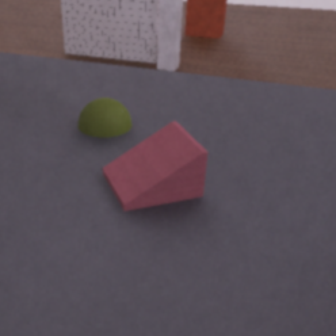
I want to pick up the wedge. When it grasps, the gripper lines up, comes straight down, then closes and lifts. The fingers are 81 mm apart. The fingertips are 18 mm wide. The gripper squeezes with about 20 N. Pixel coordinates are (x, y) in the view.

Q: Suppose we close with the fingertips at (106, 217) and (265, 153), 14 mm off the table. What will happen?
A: It slips out as the fingers close.
